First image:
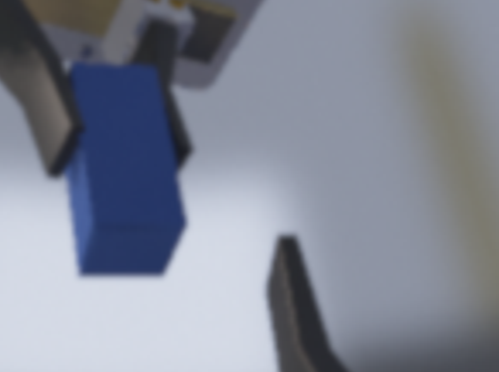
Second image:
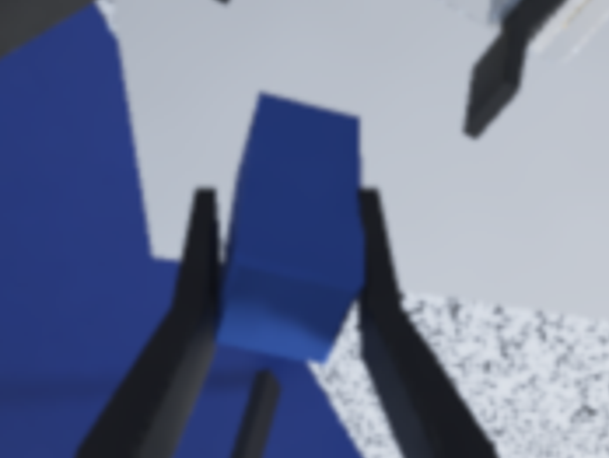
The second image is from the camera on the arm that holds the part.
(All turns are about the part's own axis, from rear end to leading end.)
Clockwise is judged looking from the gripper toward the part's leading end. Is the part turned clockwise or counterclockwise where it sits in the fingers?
Clockwise

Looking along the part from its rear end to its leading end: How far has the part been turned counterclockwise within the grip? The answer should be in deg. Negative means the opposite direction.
-15

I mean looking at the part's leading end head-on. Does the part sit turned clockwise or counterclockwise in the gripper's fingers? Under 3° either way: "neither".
Counterclockwise

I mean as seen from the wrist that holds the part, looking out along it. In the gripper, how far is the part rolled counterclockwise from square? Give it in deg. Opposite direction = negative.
-15

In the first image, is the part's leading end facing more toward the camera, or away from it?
Toward
